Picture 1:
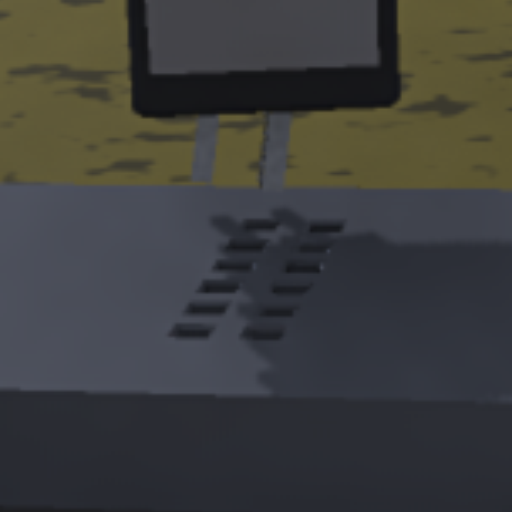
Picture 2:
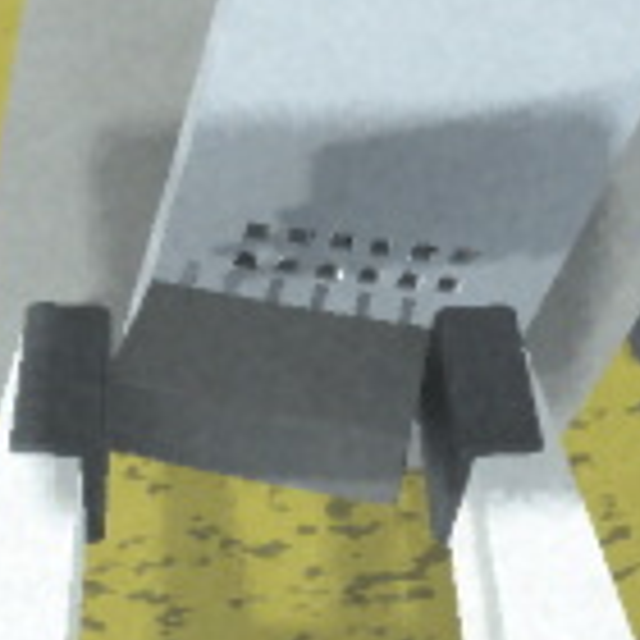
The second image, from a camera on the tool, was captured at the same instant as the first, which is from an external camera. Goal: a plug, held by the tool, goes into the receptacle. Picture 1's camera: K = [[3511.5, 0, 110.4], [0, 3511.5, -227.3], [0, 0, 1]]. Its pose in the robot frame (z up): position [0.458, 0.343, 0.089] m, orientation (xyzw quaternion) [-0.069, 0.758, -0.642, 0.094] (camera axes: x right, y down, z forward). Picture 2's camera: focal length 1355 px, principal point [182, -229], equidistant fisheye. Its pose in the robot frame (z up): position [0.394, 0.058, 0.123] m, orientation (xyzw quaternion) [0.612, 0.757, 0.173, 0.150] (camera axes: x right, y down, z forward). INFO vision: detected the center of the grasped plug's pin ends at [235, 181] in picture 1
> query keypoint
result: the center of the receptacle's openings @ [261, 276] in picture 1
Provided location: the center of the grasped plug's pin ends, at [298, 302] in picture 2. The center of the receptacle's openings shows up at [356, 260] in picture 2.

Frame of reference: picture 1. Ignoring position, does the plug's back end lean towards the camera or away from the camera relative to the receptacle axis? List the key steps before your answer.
If it were straight, the plug would be seen about 74° from end-on
It's seen about 89° from end-on
Its back end leans 89 - 74 = 15° away from the camera, so its leading end points towards the camera
Answer: away

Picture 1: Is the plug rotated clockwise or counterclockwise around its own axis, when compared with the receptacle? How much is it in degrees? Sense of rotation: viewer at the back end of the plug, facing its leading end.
11° counterclockwise

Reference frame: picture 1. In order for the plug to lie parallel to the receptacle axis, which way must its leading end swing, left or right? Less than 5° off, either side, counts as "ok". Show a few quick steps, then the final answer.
Leading end at [235, 181]
10 mm back along its center line: [251, 48]
If it were straight, that would be at [229, 51]
The difference has a component of 21.8 px right
At about 13.39 px/mm, that's 21.8 / 13.39 = 1.6 mm
Its back end leans asin(1.6 / 10) = 9° that way, so its leading end points left
Answer: right

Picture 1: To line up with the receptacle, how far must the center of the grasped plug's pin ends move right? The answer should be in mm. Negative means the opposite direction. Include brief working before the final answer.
Leading end at [235, 181], receptacle at [261, 276]
Gap along the axis ≈ 5.2 mm
Pushed straight in, it lands at [239, 248]
Its miss has a component of 21.0 px left
Scale that way ≈ 13.51 px/mm
Offset = 21.0 / 13.51 = 1.6 mm
Answer: 1.6

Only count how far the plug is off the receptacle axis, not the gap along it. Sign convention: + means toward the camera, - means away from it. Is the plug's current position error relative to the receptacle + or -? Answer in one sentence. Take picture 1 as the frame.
The error is -.

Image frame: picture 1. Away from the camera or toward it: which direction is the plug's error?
Away from the camera.
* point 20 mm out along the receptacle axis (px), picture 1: [248, 9]
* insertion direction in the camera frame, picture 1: [0.05, 0.99, 0.16]
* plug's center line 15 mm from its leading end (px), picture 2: [271, 385]
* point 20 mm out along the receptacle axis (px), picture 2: [370, 391]
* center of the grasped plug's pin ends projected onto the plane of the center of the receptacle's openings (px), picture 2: [296, 270]

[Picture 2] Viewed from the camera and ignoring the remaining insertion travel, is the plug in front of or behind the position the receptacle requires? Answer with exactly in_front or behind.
behind

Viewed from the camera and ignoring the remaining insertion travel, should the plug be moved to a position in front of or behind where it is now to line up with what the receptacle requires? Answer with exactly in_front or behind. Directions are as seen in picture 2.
in_front
